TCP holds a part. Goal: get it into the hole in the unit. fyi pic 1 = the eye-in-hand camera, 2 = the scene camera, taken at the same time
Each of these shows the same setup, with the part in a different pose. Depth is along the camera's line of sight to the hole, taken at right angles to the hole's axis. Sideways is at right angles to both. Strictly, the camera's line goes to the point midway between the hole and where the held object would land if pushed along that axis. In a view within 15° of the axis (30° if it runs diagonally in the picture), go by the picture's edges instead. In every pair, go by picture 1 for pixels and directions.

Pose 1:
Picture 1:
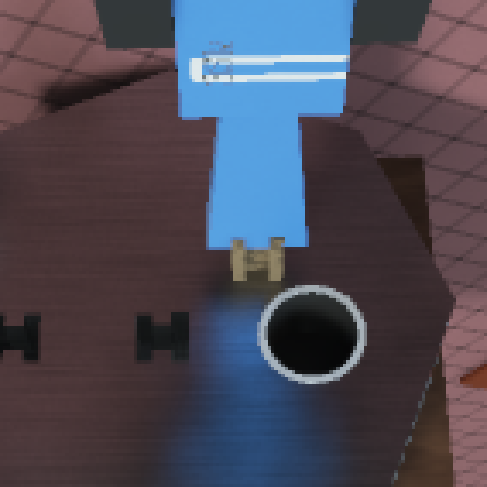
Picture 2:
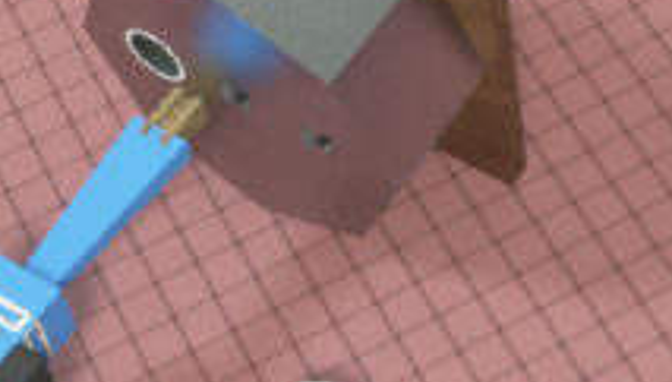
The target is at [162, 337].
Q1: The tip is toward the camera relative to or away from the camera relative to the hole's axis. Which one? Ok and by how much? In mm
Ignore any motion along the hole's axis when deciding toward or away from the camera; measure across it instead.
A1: away, 11.1 mm
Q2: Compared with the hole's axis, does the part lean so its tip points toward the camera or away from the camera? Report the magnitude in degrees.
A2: 0°
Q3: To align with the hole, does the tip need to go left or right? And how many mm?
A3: left, 13.4 mm
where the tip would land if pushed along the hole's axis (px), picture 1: [256, 260]

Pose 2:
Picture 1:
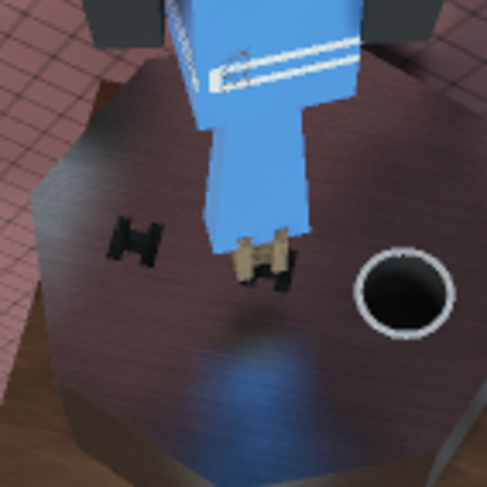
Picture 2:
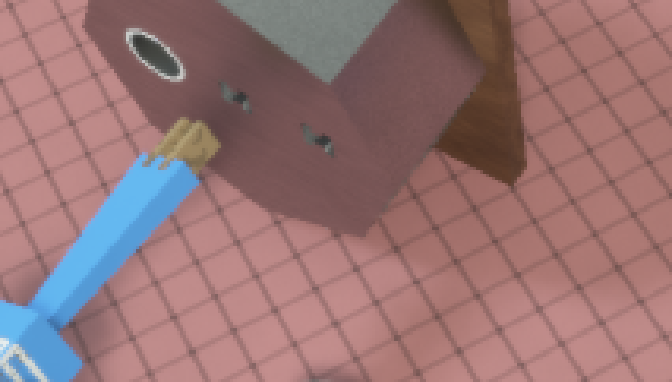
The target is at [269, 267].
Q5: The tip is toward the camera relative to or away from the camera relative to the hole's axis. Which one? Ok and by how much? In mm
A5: toward, 3.6 mm
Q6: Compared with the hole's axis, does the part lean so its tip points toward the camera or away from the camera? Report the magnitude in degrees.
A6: 0°
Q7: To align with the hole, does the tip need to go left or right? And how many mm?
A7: right, 1.9 mm
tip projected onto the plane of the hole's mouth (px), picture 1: [255, 289]

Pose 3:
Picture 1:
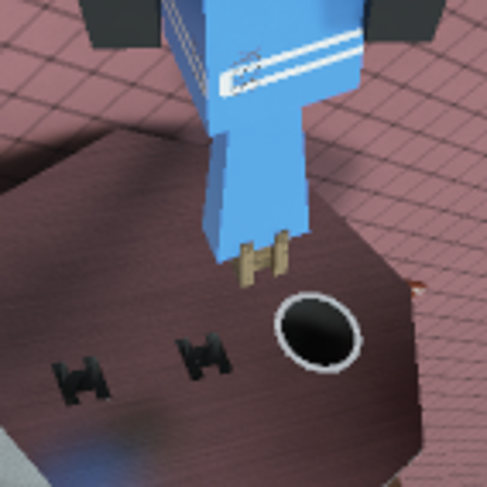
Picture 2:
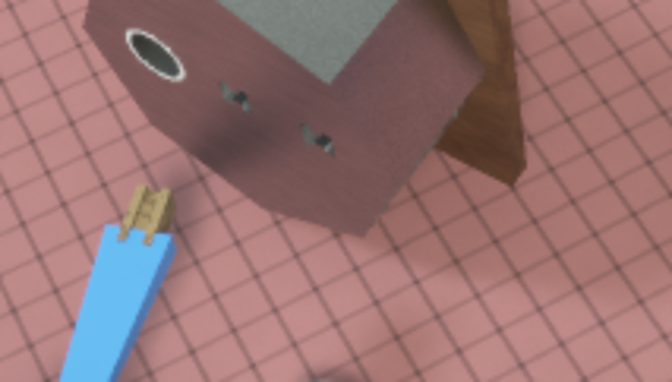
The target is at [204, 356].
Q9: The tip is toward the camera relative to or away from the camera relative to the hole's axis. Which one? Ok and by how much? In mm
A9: away, 0.9 mm
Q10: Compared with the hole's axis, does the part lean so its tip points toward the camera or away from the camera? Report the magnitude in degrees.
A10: away, 15°
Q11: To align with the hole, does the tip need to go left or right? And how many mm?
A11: right, 1.1 mm
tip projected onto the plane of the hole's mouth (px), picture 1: [201, 348]

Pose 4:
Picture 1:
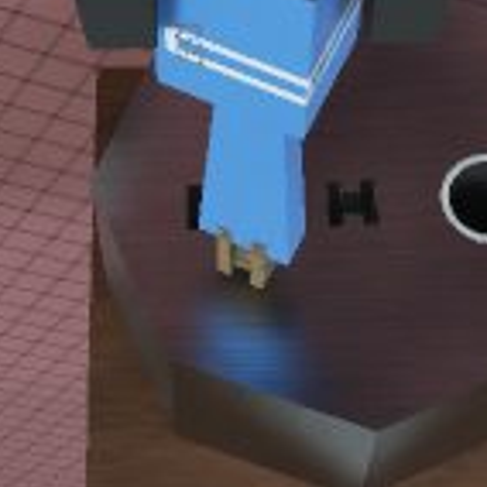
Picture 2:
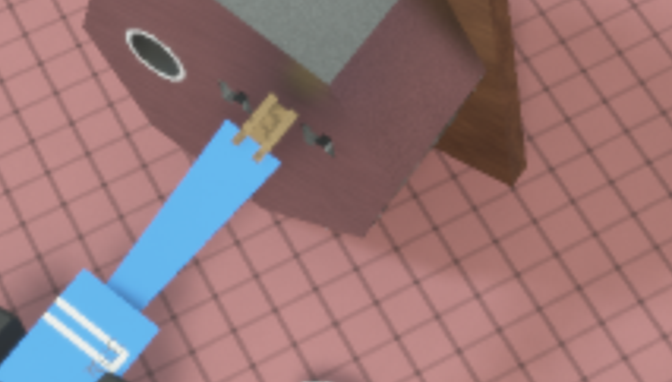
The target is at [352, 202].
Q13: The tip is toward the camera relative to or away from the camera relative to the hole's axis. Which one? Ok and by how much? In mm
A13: toward, 12.0 mm
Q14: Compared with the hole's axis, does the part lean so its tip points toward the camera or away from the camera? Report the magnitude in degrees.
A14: 0°
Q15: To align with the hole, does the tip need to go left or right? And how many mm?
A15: right, 13.7 mm
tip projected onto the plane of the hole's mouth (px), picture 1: [250, 269]
